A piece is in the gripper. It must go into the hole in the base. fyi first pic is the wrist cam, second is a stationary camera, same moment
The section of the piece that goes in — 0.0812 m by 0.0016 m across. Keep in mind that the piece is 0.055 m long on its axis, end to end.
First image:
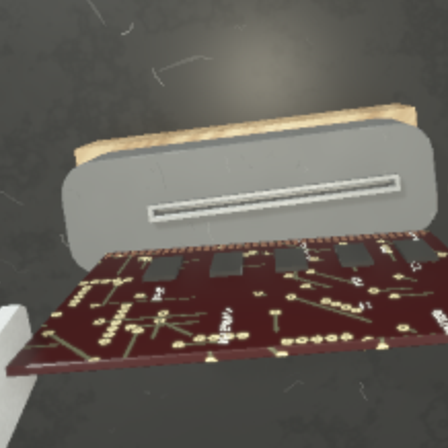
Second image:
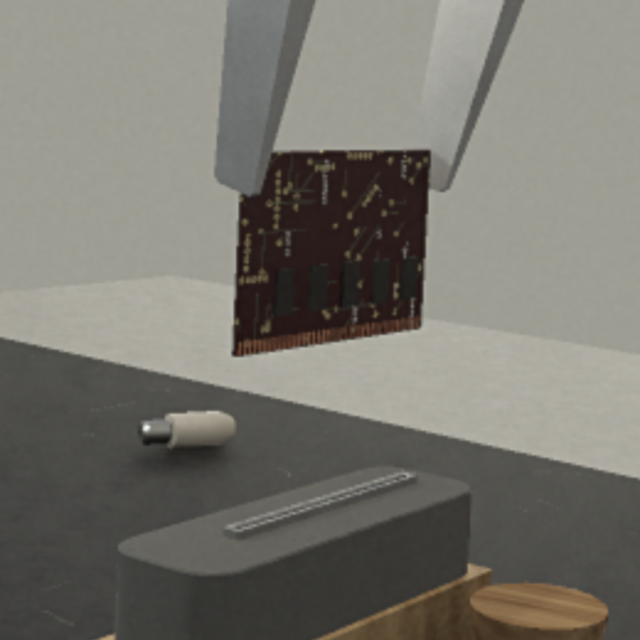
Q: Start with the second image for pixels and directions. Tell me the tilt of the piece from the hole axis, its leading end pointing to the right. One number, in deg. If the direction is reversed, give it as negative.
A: 0

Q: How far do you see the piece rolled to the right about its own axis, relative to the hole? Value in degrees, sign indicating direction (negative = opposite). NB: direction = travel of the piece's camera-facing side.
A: -3

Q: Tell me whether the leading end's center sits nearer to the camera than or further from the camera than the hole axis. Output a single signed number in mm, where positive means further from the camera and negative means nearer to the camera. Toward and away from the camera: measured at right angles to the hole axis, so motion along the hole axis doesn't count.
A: -2.7

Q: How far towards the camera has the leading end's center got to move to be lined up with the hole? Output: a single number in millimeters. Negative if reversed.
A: -2.7
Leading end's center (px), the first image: (269, 244)
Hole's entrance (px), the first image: (274, 198)
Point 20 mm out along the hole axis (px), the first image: (276, 213)
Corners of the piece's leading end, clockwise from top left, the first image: (114, 251), (421, 230), (421, 236), (114, 258)
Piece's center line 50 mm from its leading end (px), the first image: (272, 337)
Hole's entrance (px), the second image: (327, 499)
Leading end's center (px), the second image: (332, 341)
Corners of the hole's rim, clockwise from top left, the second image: (235, 526), (401, 474), (407, 475), (241, 527)
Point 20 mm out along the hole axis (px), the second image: (330, 430)
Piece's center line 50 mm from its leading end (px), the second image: (341, 167)
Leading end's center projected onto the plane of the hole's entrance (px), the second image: (324, 501)
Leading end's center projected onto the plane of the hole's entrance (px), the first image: (267, 202)
